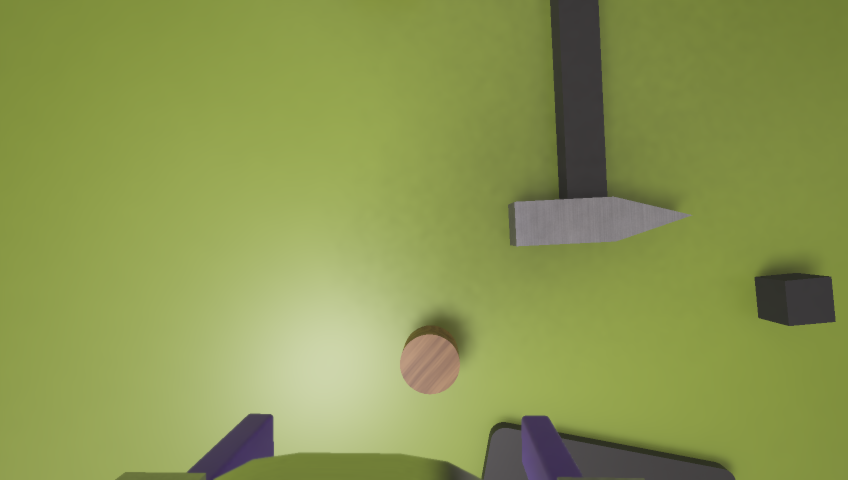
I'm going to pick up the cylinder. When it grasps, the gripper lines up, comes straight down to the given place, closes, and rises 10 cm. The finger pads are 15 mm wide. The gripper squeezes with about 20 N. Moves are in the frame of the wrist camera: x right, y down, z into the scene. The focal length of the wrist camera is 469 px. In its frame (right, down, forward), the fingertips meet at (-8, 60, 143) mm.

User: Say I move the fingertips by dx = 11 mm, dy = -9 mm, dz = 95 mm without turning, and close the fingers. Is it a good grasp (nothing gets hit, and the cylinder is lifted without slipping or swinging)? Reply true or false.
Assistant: false

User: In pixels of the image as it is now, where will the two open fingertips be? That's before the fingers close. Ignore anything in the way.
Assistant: (355, 339) and (503, 340)
